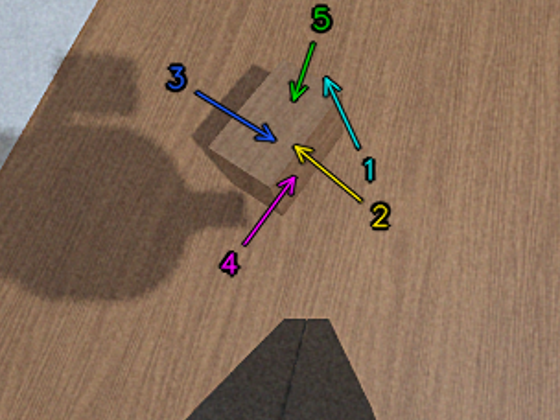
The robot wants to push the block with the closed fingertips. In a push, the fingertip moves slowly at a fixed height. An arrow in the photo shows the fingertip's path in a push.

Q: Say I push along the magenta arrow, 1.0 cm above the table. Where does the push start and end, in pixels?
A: From (244, 244) to (293, 177)

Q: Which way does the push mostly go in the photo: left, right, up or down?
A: up

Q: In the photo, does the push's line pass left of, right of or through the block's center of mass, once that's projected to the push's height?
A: Right of it

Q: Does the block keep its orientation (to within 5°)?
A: No.
